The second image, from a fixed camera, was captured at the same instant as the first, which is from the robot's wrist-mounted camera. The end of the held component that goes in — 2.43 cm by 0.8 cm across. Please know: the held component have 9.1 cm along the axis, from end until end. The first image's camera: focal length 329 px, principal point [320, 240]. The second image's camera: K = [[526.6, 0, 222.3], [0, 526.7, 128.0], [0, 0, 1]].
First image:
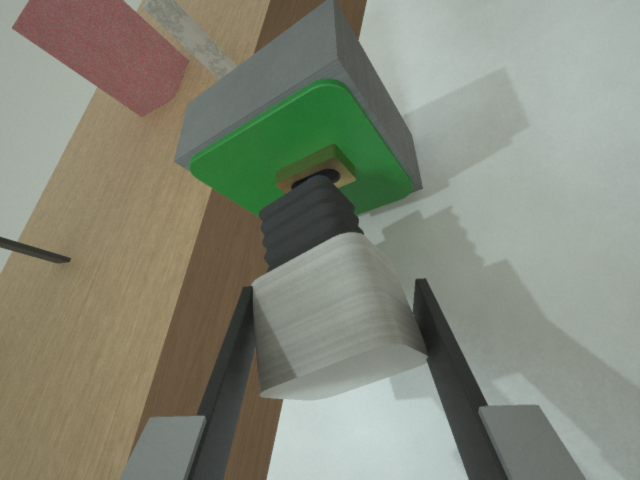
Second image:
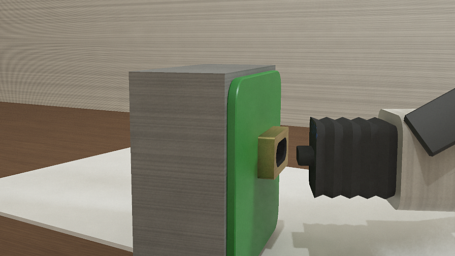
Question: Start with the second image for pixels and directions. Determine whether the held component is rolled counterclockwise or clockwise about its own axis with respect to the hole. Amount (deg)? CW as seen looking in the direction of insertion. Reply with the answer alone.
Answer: Clockwise, 2°
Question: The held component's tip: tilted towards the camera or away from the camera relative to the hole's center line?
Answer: Towards
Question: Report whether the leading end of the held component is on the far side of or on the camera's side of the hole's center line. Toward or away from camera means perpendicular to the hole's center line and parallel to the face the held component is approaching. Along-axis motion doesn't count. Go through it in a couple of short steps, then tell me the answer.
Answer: The second image: tip at [297, 155], hole at [281, 151]
The first image: tip at [305, 201], hole at [315, 182]
Let g be the gap along the axis, d the offset away from the second image's camera, and s the offset downward in the second image
s ≈ 1.3 mm
In the second image it looks 8.5 mm out along the axis: 0.98 g + 0.19 d = 8.5
In the first image it looks -5.3 mm across the axis (right is positive): 0.93 d + 0.38 s = -5.3
Solving: g = 9.9 mm, d = -6.2 mm
=> Camera's side
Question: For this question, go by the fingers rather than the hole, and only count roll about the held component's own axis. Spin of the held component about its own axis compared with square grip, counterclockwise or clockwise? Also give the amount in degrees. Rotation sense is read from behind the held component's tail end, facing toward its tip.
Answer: Counterclockwise, 29°
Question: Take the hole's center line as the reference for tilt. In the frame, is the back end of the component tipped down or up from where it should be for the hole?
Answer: up
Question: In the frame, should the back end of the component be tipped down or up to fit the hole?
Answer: down
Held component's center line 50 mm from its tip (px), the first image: [325, 282]
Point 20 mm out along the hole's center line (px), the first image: [315, 213]
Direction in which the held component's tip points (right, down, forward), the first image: [-0.20, -0.80, 0.57]
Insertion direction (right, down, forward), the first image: [-0.02, -0.88, 0.47]
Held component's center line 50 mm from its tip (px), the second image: [393, 156]
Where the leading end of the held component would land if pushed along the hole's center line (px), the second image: [279, 154]
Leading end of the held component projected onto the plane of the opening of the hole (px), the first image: [305, 186]
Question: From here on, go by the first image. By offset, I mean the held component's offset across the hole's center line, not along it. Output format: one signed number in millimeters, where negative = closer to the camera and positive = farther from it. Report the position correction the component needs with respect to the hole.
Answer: -3.7
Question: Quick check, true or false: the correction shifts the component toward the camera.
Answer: True
